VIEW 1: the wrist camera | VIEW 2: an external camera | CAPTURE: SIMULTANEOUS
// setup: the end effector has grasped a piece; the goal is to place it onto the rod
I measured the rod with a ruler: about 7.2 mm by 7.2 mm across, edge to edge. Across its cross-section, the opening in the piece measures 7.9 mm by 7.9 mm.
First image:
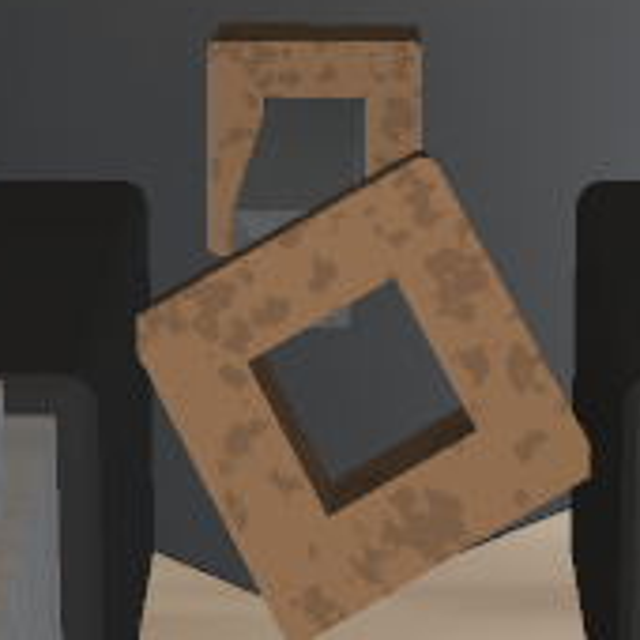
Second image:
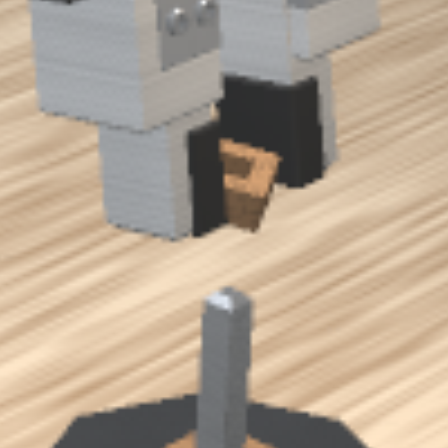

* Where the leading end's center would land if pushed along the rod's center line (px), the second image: (218, 301)

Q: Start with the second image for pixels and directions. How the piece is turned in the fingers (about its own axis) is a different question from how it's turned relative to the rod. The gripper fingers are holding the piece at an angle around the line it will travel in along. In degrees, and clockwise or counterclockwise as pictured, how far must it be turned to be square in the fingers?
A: 29 degrees, clockwise

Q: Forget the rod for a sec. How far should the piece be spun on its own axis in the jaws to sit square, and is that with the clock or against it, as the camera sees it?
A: 29 degrees with the clock
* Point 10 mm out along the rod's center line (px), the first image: (278, 327)

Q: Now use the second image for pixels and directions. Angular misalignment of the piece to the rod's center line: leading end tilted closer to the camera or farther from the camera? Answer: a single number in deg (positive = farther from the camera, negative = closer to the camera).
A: 8

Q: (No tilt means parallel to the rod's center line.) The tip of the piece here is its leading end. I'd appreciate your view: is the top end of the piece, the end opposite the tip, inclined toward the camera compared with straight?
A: Yes

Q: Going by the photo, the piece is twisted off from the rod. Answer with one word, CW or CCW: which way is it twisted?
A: CCW

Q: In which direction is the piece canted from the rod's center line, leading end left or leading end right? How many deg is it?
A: 8° left

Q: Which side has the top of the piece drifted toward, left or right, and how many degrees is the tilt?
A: Right, 8°
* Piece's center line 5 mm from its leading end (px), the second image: (229, 179)
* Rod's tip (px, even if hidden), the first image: (288, 276)
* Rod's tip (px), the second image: (229, 291)
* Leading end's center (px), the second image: (224, 201)
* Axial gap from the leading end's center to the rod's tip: 21.4 mm
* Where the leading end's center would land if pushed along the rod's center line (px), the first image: (370, 253)
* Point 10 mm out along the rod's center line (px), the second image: (231, 245)
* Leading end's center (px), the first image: (362, 370)
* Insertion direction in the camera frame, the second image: [-0.05, 0.98, 0.19]

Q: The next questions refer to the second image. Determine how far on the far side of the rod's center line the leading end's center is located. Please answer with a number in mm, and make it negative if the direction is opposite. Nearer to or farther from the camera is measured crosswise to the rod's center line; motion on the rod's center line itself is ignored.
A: -4.8

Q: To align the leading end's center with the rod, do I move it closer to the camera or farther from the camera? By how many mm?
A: 4.8 mm farther
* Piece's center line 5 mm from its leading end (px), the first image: (361, 385)

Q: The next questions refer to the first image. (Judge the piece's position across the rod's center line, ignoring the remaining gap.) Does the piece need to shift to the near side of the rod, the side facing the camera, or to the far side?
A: far

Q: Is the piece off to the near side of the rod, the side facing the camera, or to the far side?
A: near
